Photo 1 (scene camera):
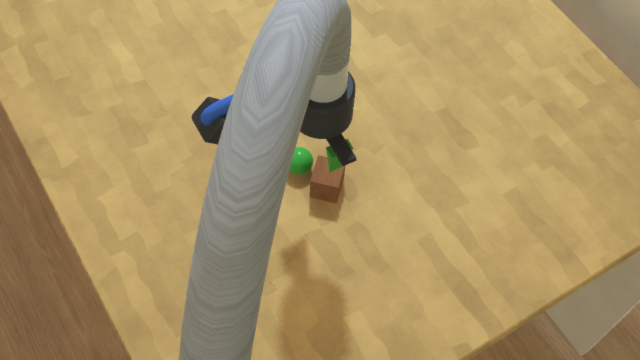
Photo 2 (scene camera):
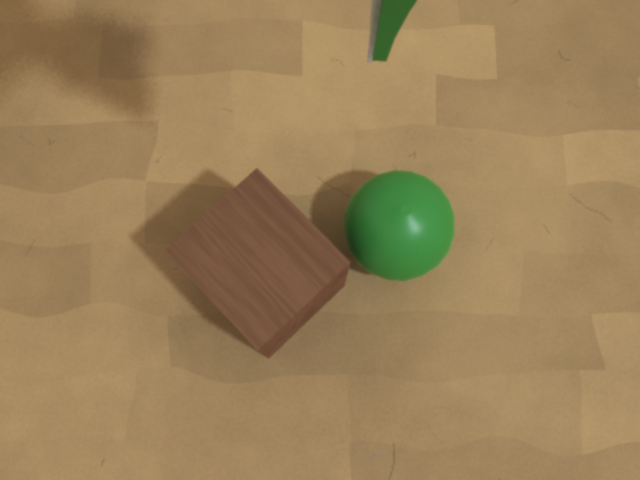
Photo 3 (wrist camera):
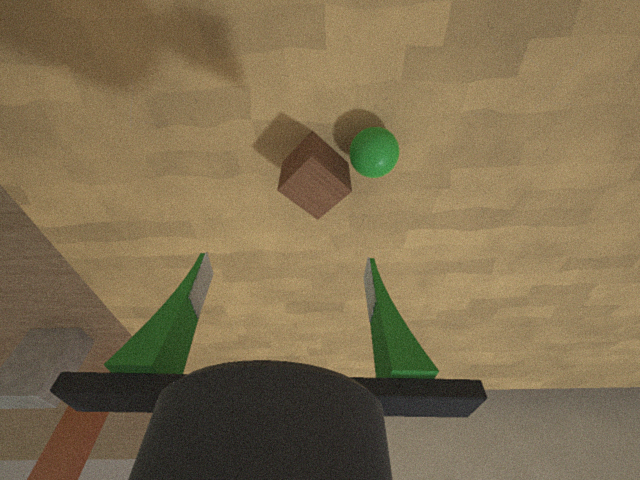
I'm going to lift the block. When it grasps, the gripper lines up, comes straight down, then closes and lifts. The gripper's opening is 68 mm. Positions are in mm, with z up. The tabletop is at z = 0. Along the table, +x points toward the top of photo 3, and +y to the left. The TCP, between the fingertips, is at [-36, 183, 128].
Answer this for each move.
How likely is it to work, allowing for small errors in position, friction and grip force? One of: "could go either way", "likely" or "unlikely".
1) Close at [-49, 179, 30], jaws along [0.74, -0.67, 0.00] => likely
